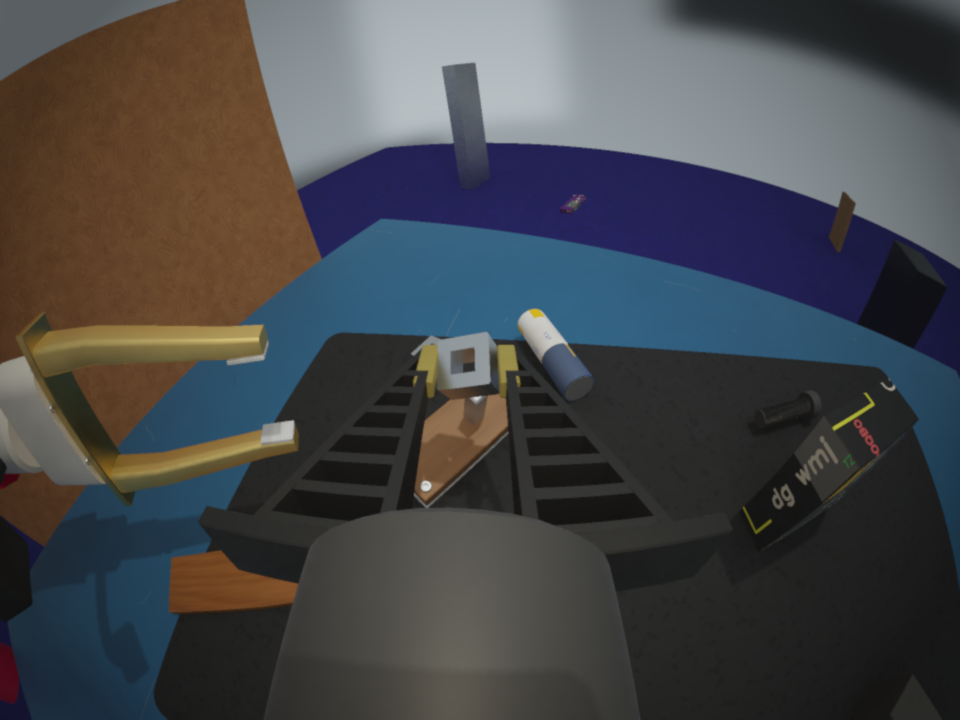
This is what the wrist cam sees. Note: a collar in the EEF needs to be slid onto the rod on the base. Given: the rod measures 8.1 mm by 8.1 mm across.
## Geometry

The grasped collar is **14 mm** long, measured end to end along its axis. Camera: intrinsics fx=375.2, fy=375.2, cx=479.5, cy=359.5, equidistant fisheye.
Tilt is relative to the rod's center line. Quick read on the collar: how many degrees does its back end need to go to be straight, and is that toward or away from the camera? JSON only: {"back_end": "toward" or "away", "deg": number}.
{"back_end": "away", "deg": 15}

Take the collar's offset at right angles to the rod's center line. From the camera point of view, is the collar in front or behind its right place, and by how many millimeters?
In front, 6.2 mm

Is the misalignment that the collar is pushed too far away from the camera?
No

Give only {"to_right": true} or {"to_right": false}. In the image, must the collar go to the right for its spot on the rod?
{"to_right": true}

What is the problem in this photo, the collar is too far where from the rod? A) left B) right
A

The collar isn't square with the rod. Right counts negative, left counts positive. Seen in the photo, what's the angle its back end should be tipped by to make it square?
-20°

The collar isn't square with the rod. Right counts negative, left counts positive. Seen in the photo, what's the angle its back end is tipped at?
20°
